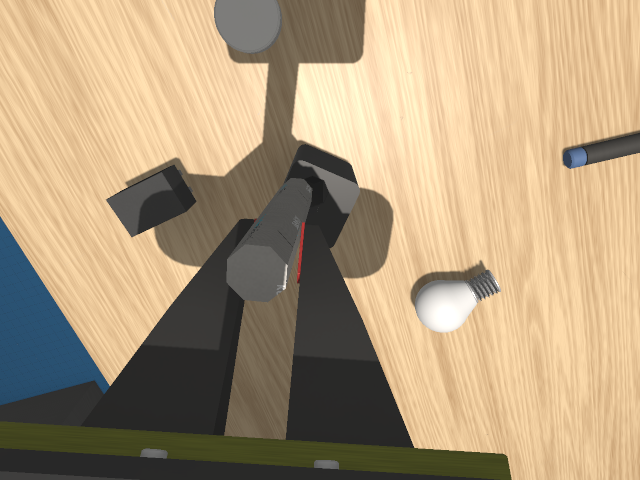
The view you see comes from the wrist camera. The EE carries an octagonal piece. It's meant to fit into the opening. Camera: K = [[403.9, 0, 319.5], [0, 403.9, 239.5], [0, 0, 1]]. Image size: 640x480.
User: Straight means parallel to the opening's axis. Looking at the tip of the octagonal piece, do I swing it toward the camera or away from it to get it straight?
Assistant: Toward
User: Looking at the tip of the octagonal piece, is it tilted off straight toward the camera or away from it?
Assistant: Away
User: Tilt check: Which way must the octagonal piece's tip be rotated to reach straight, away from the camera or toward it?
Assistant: The tip must be rotated 4° toward the camera.
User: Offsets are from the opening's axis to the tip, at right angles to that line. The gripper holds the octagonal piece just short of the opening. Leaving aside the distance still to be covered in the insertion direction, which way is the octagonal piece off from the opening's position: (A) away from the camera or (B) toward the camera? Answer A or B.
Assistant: B
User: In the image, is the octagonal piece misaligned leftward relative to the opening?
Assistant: Yes
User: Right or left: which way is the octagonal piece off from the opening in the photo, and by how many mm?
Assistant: Left, 7.5 mm
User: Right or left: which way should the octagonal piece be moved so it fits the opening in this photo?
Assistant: right
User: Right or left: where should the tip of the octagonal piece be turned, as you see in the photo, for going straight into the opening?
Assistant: left
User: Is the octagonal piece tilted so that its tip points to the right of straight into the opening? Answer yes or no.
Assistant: yes
